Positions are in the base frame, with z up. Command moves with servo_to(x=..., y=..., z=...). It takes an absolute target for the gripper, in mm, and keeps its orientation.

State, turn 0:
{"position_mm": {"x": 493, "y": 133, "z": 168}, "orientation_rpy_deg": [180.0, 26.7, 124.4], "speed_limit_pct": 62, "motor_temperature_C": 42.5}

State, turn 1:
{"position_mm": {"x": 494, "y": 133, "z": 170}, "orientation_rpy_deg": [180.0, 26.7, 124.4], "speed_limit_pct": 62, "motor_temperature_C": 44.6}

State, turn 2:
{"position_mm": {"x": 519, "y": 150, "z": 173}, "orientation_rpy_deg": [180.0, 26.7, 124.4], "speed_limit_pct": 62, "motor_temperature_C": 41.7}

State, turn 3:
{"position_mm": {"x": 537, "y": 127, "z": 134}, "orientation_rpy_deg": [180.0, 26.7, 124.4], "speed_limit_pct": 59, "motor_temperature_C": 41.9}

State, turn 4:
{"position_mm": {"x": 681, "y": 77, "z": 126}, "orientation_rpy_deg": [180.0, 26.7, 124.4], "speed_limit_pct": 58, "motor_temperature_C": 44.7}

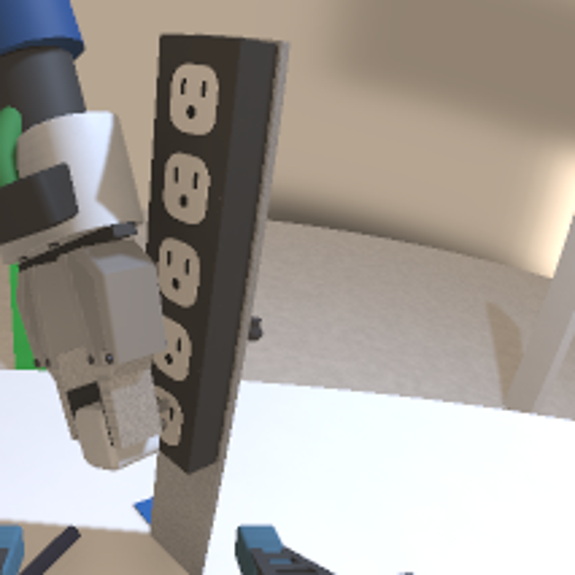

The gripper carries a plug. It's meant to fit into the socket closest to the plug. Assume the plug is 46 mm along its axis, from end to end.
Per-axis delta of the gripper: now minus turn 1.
{"x": 187, "y": -56, "z": -44}
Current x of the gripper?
681 mm
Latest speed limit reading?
58%
